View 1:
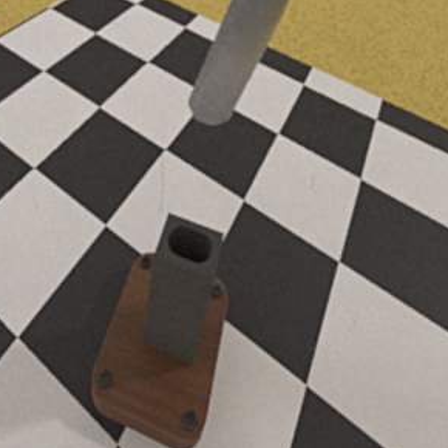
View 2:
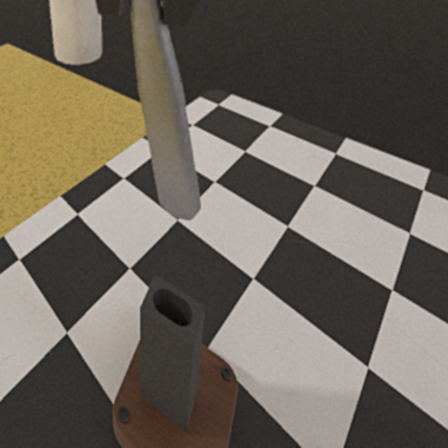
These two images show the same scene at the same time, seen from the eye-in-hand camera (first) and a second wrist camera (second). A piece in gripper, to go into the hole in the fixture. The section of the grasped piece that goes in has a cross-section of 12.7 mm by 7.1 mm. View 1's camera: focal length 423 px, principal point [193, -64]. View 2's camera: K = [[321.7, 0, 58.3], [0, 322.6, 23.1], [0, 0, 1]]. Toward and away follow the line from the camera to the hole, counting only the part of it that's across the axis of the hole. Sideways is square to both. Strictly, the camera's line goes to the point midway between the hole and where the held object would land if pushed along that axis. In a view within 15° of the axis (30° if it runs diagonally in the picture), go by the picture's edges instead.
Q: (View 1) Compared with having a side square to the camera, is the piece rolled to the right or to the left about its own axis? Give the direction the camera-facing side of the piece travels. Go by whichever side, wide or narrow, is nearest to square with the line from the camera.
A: right

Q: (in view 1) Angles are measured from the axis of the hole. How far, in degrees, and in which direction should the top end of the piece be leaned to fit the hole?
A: 10.6° to the left

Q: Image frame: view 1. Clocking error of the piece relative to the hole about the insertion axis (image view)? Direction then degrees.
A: CCW 6.2 deg

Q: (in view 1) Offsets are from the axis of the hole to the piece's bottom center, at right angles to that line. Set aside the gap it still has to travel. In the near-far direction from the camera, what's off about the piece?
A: It's too far from the camera.

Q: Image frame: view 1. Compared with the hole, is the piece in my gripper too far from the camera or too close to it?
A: It's too far from the camera.
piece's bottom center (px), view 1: [205, 116]
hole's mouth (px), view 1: [189, 243]
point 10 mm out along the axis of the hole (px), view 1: [193, 226]
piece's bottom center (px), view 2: [181, 213]
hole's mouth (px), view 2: [172, 306]
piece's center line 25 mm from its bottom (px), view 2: [169, 144]
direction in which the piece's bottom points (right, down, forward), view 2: [0.22, 0.95, 0.20]
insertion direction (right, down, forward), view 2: [0.09, 0.94, 0.33]
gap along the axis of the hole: 54.6 mm
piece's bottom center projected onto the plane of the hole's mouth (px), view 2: [175, 322]
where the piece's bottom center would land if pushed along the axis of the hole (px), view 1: [186, 228]
